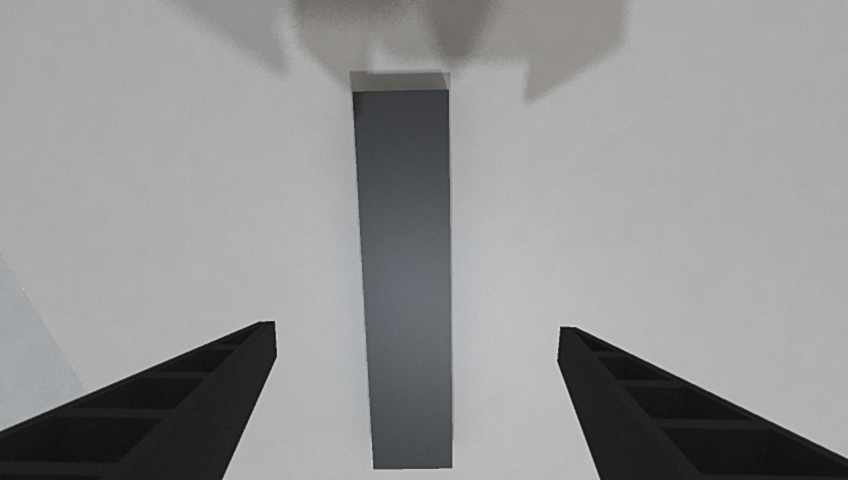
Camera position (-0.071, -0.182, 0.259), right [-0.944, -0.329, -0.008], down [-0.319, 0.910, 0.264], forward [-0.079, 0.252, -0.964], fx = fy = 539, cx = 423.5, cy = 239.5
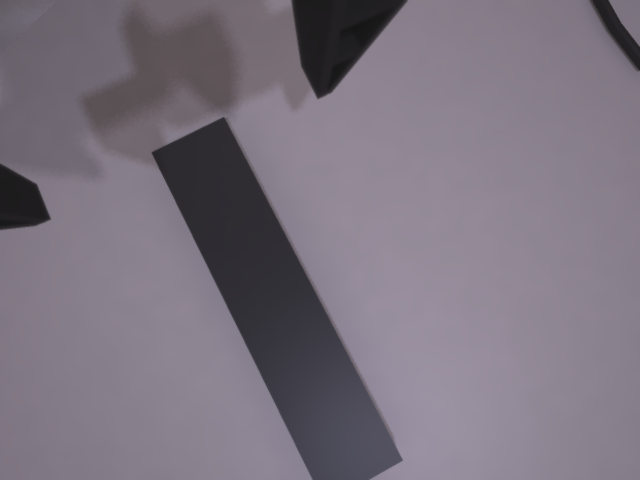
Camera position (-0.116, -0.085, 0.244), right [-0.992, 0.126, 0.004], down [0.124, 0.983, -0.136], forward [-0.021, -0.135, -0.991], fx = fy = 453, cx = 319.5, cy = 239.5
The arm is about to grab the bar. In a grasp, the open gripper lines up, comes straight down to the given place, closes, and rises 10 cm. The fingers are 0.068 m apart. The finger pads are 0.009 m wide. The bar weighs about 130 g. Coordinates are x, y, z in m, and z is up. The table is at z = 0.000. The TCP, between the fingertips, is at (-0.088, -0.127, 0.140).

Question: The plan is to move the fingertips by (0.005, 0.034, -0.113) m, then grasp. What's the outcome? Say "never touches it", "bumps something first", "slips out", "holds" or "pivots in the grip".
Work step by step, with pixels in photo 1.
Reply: Open fingertips: (314, 291) and (462, 294)
Their height above the table: 0.027 m
Way in: clear.
Between the pads: nothing. They close 0.009 m short of it.
Answer: never touches it

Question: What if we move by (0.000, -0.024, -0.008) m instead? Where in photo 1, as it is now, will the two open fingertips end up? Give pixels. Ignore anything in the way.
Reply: (309, 241) and (589, 246)

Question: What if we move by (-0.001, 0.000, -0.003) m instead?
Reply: (284, 335) and (560, 340)

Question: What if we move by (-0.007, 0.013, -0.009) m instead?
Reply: (298, 376) and (556, 380)

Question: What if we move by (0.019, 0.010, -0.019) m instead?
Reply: (221, 318) and (466, 322)

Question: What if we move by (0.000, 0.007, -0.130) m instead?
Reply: (346, 231) and (489, 233)

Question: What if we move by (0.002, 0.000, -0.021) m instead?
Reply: (290, 303) and (534, 308)

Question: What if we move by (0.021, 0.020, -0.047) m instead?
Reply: (238, 308) and (444, 312)

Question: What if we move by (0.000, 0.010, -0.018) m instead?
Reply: (284, 341) and (529, 346)
